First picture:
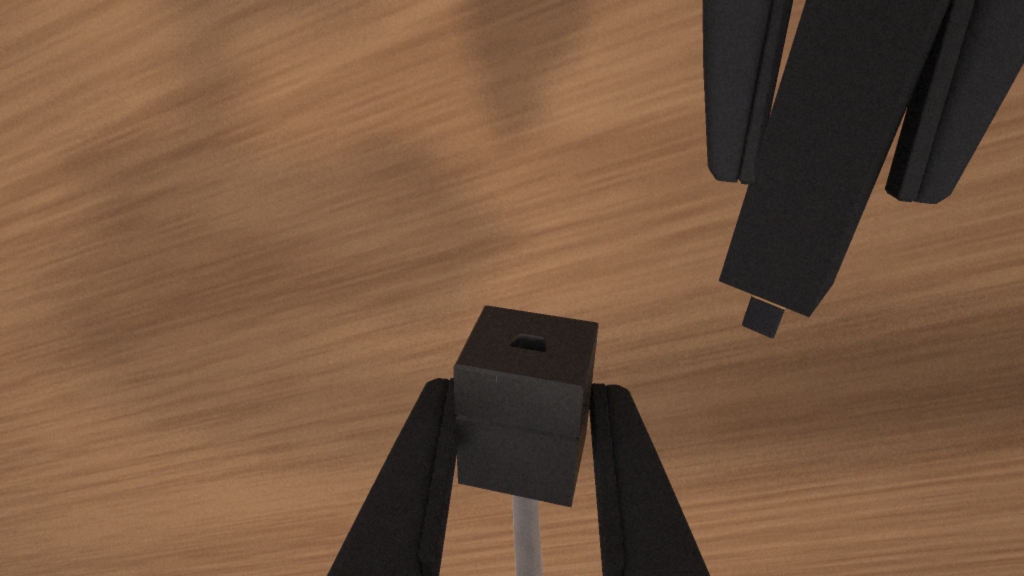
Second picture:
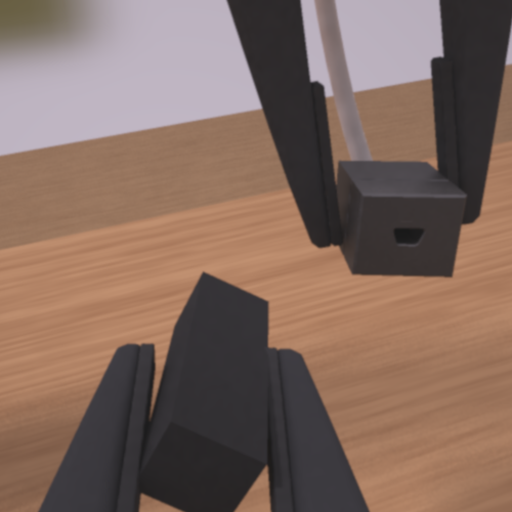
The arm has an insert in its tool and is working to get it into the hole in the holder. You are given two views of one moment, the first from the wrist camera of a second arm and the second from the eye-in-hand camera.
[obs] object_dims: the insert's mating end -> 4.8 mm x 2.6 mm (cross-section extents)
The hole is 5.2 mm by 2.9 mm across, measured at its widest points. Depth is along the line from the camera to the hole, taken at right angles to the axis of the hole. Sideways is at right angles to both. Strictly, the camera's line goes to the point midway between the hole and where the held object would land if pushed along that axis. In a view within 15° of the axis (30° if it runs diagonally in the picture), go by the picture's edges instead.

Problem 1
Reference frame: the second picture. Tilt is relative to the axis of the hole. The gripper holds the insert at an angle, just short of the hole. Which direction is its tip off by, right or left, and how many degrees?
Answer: Right, 5 degrees
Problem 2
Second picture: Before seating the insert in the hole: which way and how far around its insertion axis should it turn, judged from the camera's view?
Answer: counterclockwise 24°
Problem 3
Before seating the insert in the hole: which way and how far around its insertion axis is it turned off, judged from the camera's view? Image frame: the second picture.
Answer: clockwise 24°
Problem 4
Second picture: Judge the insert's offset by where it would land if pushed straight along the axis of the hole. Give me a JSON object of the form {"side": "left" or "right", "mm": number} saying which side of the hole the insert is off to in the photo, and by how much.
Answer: {"side": "left", "mm": 33.5}
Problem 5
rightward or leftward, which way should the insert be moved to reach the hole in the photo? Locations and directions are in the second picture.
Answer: rightward
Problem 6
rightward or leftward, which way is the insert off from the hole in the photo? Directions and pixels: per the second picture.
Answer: leftward
